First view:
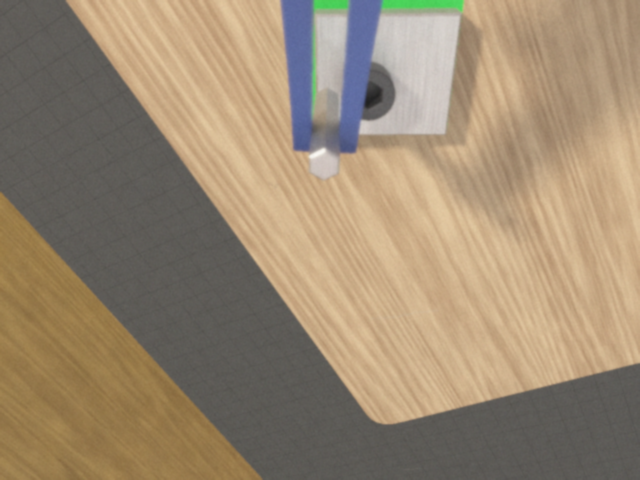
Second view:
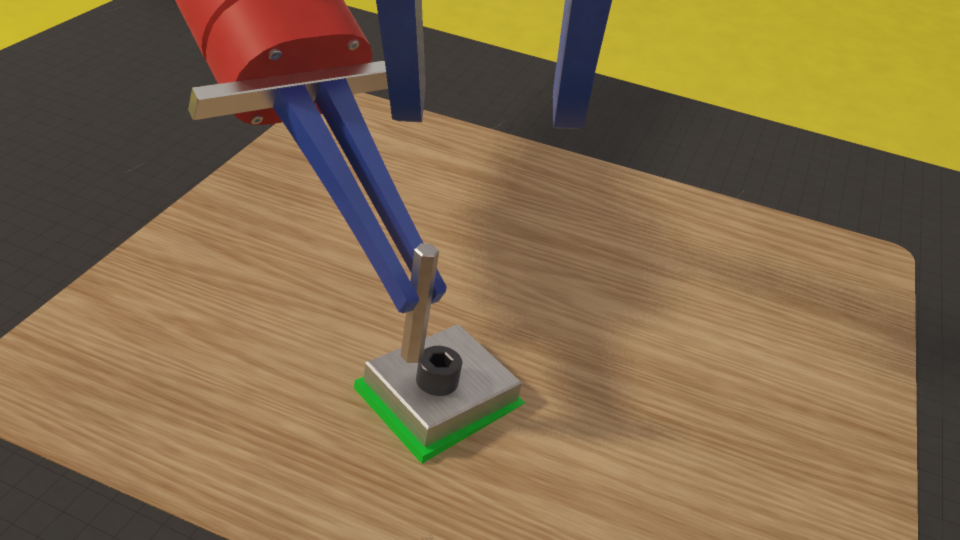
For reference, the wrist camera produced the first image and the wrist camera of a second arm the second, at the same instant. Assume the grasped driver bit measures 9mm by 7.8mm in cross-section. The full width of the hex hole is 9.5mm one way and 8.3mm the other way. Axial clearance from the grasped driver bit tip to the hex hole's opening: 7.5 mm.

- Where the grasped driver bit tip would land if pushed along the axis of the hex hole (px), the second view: (409, 370)
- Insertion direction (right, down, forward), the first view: [0.02, -0.55, 0.84]
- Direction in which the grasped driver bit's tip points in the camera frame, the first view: [0.02, -0.55, 0.84]
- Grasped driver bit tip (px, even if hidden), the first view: (326, 99)

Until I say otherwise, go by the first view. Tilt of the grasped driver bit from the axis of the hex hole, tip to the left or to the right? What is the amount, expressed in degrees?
0°
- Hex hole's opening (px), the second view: (440, 359)

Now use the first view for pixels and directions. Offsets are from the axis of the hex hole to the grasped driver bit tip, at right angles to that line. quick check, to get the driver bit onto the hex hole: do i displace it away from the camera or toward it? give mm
away from the camera, 3 mm
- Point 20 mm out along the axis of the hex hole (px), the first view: (373, 115)
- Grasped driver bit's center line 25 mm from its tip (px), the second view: (418, 308)
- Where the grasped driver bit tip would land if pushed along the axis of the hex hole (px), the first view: (327, 93)
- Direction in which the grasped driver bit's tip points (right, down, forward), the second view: [-0.15, 0.80, 0.58]
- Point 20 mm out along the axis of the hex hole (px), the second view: (447, 322)
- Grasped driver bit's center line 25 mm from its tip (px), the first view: (325, 126)
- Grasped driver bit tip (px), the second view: (411, 357)

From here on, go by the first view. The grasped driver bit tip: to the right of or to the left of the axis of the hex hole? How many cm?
1.5 cm left

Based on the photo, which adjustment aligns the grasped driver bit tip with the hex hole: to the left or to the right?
Right

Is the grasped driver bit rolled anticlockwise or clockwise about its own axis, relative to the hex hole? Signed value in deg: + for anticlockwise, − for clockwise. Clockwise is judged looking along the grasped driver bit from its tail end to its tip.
-3
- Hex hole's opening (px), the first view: (369, 96)
